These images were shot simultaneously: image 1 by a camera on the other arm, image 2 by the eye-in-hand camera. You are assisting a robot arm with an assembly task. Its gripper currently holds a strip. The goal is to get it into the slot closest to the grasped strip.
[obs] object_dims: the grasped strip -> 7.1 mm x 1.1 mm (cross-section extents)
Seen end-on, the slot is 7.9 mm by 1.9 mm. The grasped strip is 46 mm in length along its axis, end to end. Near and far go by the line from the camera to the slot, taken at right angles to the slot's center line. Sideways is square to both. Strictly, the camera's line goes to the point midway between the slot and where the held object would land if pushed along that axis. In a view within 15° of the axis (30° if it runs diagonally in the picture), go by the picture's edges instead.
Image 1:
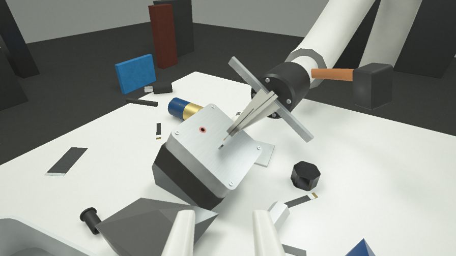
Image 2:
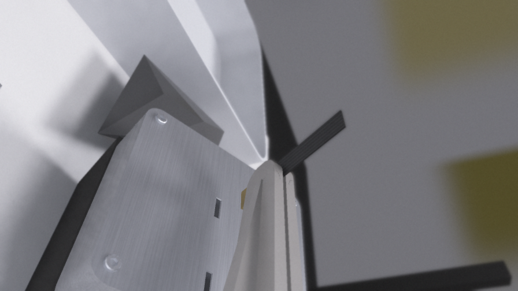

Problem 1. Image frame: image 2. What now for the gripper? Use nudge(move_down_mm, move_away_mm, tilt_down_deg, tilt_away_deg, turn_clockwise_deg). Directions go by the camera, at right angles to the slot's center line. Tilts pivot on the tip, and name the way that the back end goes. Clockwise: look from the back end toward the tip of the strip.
nudge(-3.1, 0.4, 2, 2, 2)
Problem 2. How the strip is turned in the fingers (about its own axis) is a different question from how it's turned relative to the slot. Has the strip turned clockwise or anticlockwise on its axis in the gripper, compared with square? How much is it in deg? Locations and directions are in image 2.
Anticlockwise, 4.9 degrees
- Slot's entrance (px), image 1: [221, 146]
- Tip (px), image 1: [225, 138]
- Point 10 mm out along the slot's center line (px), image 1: [225, 141]
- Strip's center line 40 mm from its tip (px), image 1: [248, 114]
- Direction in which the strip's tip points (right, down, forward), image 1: [-0.47, 0.53, 0.71]
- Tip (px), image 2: [242, 200]
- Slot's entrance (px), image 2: [217, 207]
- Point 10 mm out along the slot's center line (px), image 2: [236, 194]
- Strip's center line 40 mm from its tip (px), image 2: [328, 130]
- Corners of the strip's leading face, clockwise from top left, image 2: [241, 192], [243, 193], [243, 210], [240, 208]
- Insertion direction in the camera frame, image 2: [-0.67, 0.54, 0.51]
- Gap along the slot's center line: 10.8 mm
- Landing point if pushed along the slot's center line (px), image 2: [222, 215]
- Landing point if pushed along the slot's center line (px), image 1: [220, 144]
